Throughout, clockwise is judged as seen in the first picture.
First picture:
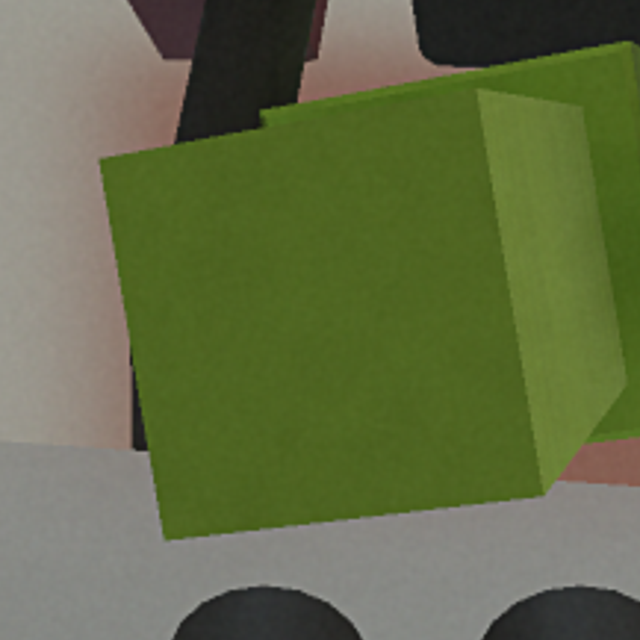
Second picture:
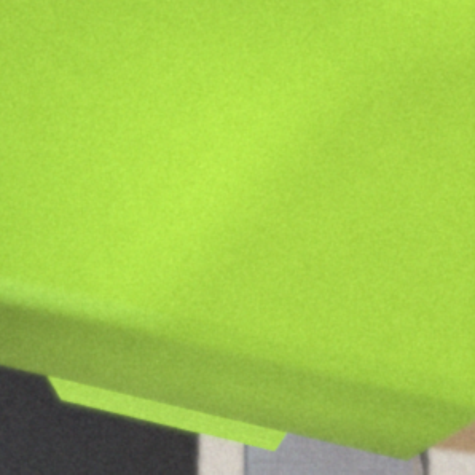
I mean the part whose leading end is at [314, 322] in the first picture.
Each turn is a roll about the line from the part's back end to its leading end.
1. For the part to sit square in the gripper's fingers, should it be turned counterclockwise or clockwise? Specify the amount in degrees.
Clockwise, 11°

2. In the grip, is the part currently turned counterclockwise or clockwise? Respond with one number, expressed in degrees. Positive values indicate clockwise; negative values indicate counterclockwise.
-11

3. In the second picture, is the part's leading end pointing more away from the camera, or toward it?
Away
